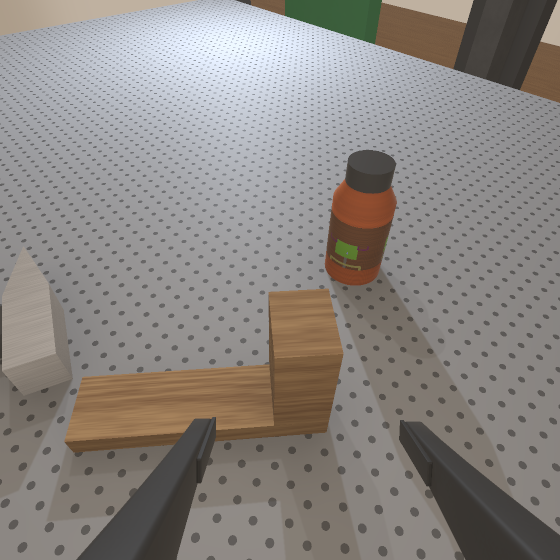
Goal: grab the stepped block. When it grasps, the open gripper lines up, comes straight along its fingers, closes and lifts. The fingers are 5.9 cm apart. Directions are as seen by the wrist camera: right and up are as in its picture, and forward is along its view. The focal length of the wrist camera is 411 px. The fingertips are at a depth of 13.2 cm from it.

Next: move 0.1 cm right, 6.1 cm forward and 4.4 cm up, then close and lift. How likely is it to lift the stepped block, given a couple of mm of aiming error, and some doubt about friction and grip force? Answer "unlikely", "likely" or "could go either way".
likely

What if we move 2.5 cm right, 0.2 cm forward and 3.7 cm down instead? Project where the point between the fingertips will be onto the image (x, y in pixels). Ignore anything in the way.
[383, 538]

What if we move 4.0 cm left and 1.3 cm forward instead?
[193, 414]
